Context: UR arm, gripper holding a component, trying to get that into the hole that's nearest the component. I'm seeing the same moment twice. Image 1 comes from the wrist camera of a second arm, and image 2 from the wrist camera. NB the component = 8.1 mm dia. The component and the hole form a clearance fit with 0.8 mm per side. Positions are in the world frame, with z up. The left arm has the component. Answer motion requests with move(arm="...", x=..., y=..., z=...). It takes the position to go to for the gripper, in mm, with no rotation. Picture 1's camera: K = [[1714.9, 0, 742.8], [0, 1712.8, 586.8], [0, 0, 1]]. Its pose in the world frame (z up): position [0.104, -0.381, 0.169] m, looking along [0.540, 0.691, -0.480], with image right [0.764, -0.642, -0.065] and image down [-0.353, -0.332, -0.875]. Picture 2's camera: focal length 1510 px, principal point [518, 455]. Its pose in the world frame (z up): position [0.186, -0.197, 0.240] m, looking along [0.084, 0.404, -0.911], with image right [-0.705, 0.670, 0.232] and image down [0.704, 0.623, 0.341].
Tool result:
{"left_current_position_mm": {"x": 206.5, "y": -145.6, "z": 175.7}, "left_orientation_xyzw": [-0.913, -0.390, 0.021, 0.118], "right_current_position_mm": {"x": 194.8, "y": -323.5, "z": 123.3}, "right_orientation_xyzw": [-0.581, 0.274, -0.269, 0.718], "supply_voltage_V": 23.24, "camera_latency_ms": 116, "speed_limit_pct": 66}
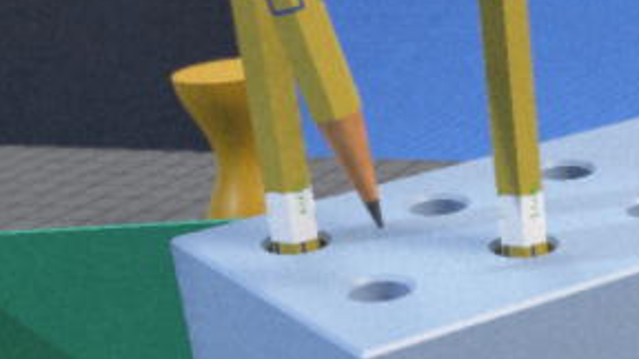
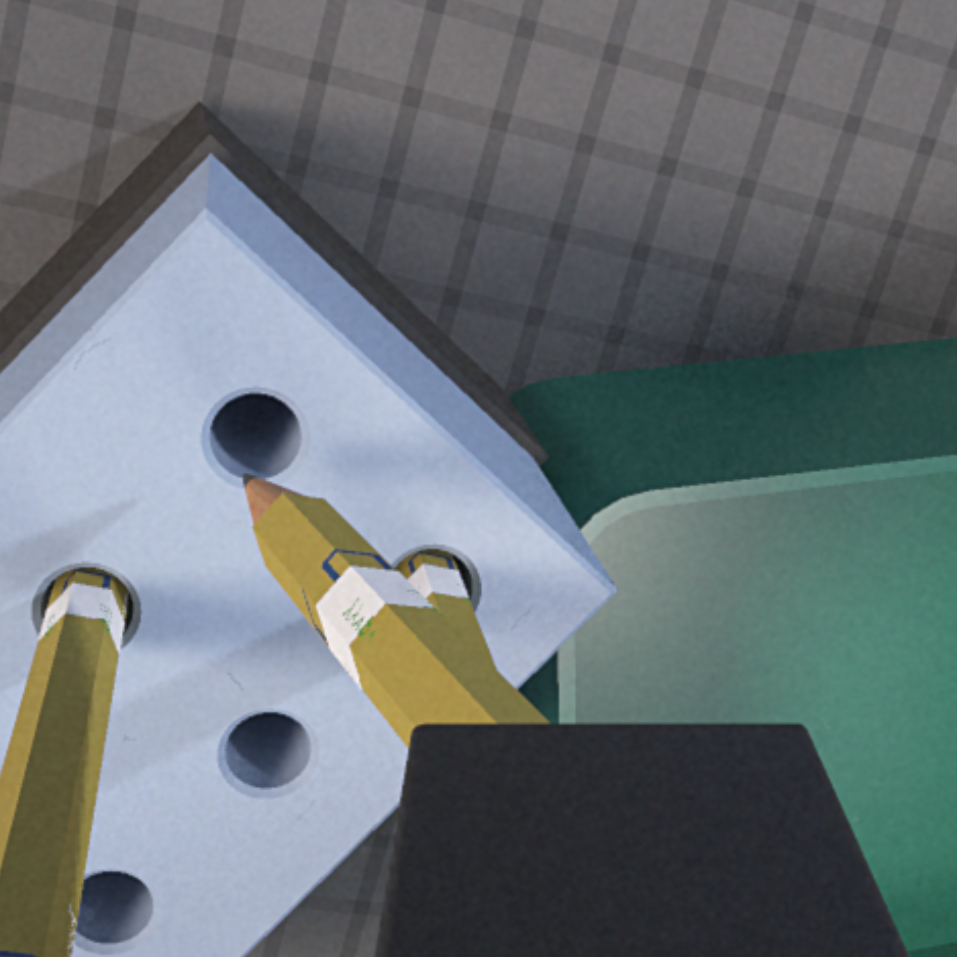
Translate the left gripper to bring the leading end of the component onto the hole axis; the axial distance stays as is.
move(arm="left", x=204.8, y=-145.6, z=175.7)
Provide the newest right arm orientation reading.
[-0.581, 0.274, -0.269, 0.718]
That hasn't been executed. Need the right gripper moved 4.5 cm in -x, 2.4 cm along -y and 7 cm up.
move(arm="right", x=149.8, y=-347.5, z=193.3)
